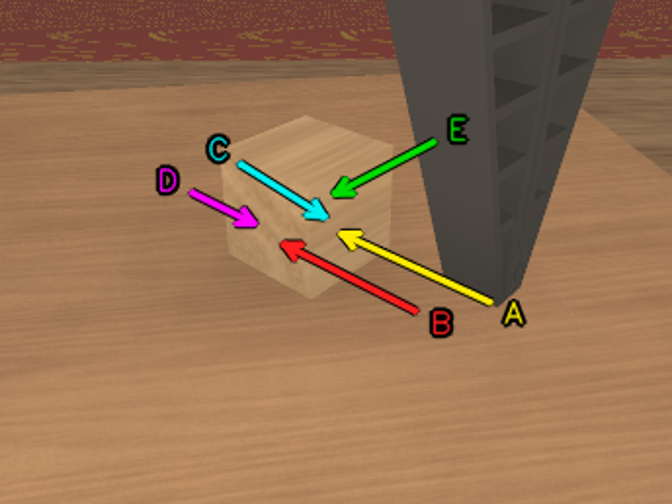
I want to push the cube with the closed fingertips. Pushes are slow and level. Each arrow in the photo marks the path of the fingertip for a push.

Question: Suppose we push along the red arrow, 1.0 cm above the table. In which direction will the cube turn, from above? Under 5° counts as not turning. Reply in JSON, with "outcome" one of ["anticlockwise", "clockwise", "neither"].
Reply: {"outcome": "clockwise"}
